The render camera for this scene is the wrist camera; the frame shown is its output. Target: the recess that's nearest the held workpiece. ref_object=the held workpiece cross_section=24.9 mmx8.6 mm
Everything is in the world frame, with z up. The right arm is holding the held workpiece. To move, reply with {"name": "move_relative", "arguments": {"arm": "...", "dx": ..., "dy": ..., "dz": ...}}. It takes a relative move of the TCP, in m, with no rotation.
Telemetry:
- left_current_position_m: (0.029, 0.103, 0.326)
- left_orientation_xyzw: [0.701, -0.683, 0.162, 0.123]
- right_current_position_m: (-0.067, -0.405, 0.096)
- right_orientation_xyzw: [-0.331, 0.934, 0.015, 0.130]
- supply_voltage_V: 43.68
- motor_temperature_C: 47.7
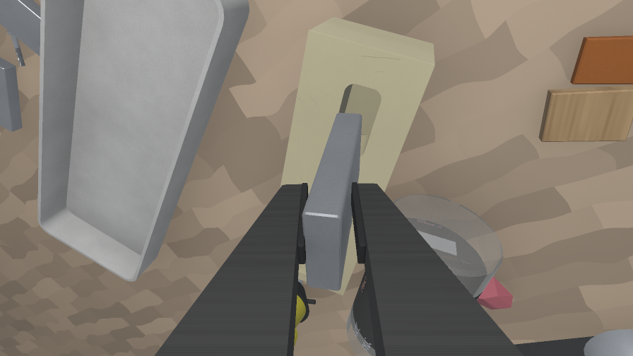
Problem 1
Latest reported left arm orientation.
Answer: [0.701, -0.683, 0.162, 0.123]
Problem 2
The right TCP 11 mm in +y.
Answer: {"name": "move_relative", "arguments": {"arm": "right", "dx": 0.000, "dy": 0.011, "dz": 0.000}}
